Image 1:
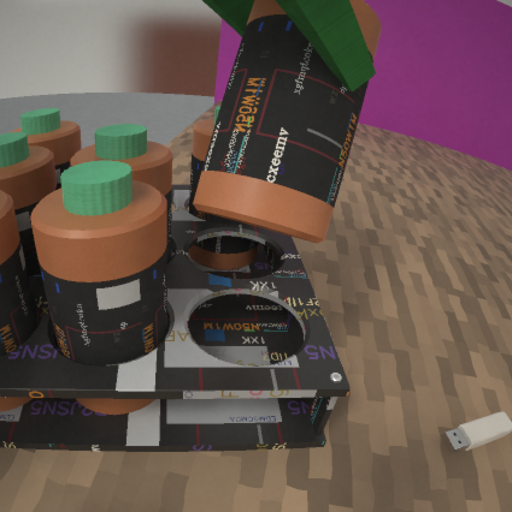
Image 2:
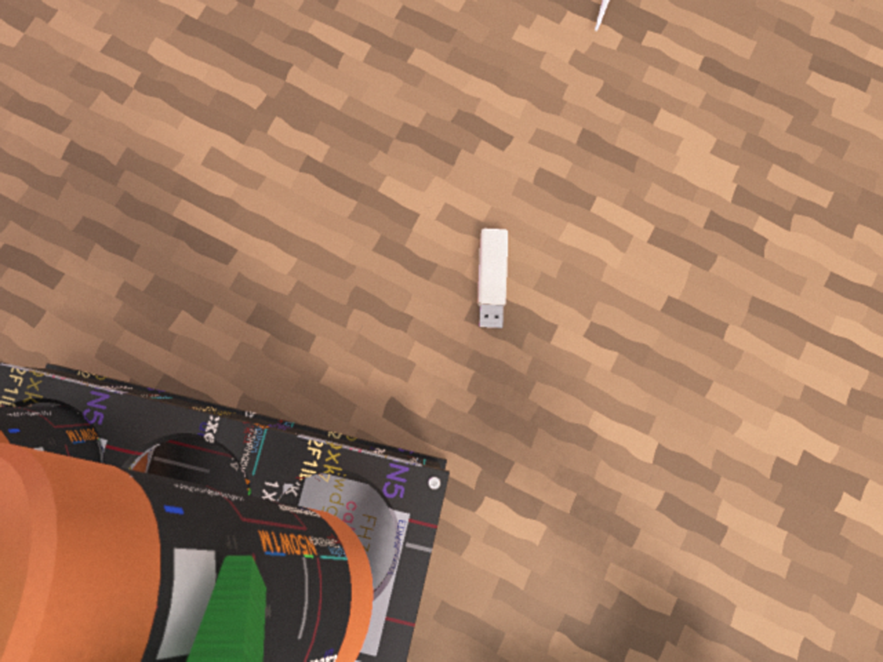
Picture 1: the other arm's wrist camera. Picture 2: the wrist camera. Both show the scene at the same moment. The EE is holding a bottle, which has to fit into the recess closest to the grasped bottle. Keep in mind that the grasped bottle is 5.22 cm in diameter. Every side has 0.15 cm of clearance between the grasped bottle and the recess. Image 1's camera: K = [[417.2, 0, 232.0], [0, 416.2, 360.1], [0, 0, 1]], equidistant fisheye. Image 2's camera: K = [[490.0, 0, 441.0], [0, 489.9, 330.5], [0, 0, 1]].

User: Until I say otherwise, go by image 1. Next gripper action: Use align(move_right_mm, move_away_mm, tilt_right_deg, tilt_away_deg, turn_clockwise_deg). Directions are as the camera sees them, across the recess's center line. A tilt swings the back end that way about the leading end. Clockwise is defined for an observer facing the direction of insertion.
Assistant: align(1.7, 2.9, -7, -27, 0)
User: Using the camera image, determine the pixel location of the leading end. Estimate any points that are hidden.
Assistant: x=257, y=225
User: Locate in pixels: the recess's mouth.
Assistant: x=247, y=320
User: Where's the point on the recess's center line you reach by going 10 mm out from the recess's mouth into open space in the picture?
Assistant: x=250, y=303
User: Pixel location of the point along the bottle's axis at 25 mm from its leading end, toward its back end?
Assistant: x=274, y=165
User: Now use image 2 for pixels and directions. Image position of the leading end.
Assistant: x=300, y=599
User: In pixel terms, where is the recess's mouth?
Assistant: x=328, y=542
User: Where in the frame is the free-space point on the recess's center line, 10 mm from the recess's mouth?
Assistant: x=322, y=550
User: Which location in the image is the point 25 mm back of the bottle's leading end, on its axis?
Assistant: x=245, y=602
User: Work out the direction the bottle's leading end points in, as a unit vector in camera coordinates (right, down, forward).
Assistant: [0.34, 0.42, 0.84]
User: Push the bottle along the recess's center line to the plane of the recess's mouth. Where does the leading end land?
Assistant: x=332, y=549
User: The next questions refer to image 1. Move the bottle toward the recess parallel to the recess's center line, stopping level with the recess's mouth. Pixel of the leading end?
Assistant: x=243, y=323
